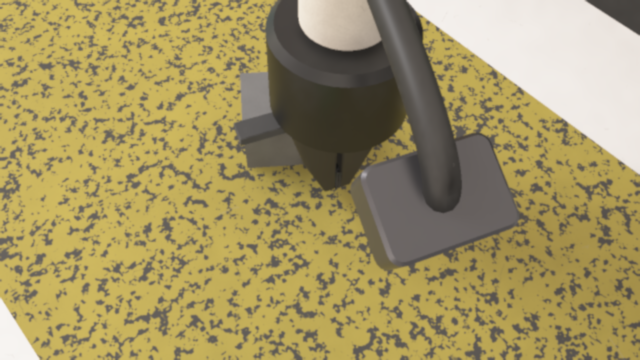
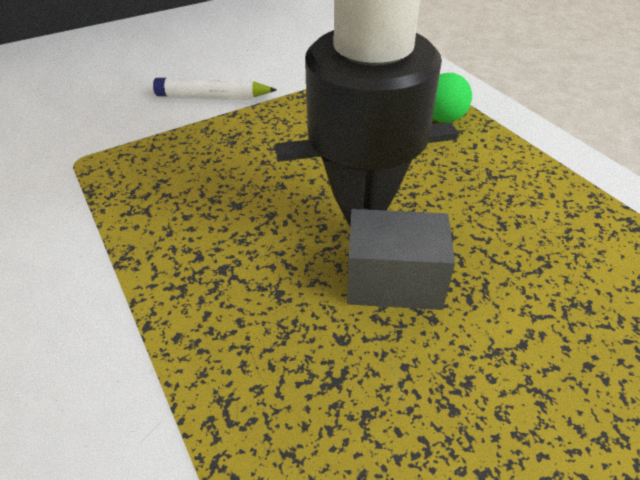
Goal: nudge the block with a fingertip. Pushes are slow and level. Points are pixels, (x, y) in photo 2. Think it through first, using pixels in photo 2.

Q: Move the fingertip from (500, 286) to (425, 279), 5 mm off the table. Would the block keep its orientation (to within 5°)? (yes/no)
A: Center of mass: (397, 259)
The line of the push goes through the center of mass.
That leaves almost no lever to turn it.
Answer: yes
